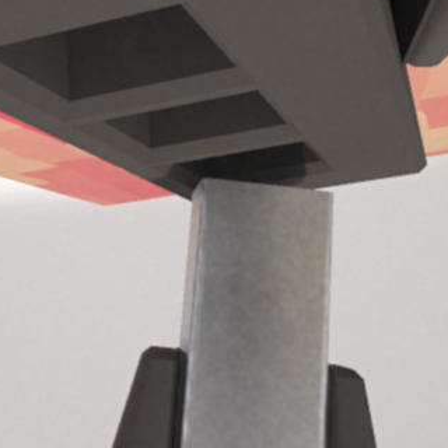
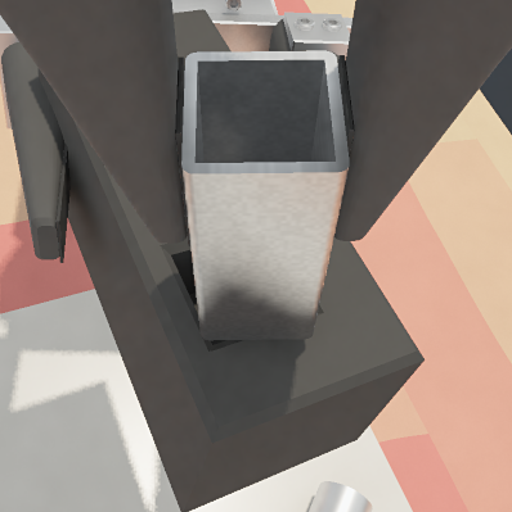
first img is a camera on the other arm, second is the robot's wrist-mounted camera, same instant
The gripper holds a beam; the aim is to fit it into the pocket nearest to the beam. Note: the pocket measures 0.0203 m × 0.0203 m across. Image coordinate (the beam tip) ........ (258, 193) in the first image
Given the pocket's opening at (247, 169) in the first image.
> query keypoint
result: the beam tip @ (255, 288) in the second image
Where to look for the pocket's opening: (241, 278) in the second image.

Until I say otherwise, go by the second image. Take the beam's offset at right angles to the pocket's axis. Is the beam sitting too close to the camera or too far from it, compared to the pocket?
Too close

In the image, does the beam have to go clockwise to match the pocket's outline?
No.

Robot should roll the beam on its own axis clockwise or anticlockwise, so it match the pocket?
anticlockwise

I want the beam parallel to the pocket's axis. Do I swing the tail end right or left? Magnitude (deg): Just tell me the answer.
Right, 8 degrees

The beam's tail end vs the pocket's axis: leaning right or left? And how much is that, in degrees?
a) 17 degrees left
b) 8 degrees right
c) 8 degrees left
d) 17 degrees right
c

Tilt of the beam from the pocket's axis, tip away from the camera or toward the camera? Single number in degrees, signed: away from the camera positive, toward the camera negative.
+8

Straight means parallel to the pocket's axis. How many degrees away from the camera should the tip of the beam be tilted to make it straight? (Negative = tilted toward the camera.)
-8°
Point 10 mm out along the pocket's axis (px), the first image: (255, 233)
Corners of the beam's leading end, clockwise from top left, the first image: (203, 177), (336, 192), (306, 206), (191, 194)
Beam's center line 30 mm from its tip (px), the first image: (246, 395)
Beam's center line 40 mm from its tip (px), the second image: (261, 156)
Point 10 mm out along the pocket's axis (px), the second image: (251, 249)
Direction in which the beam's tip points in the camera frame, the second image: [0.00, 0.55, 0.84]
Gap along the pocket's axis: 3.1 mm
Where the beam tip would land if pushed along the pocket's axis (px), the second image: (252, 297)
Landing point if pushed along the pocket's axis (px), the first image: (256, 174)

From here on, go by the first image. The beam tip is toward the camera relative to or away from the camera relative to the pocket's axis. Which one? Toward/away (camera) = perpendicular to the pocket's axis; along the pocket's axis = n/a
Away

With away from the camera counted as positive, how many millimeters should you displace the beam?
-4.2 mm

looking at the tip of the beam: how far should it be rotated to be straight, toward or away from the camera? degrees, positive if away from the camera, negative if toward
+3°

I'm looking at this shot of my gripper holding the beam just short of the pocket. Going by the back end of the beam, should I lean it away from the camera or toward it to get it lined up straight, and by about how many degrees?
Toward the camera, 3°

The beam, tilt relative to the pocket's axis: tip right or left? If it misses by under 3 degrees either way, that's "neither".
Right
